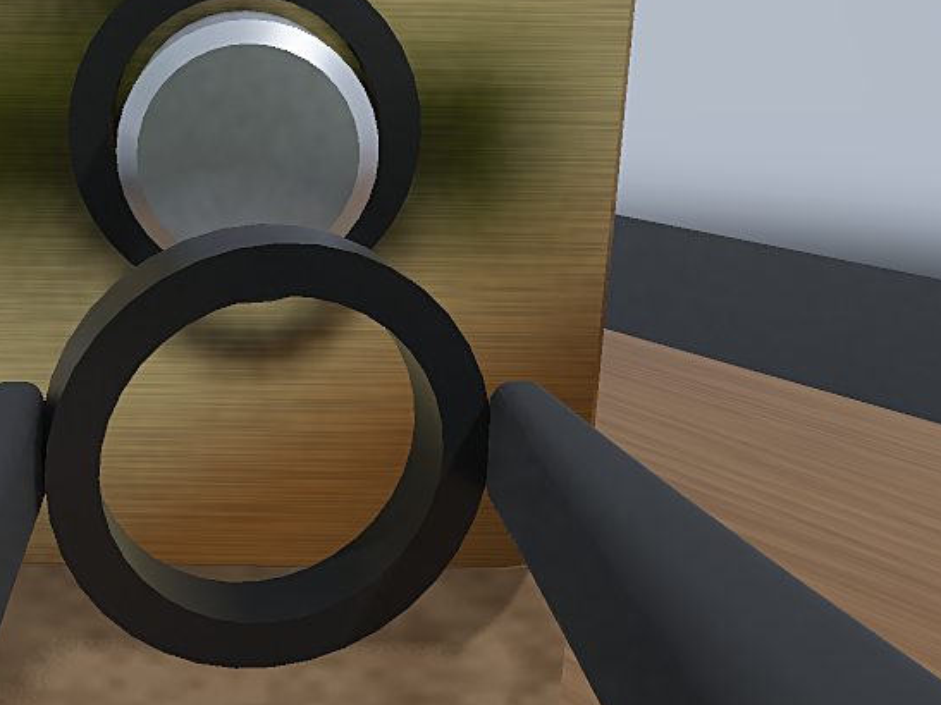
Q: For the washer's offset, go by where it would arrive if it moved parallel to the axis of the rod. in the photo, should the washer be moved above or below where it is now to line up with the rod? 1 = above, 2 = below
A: 1

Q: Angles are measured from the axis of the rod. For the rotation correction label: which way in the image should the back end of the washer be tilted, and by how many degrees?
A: Left, 11°

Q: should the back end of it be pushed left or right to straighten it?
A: left
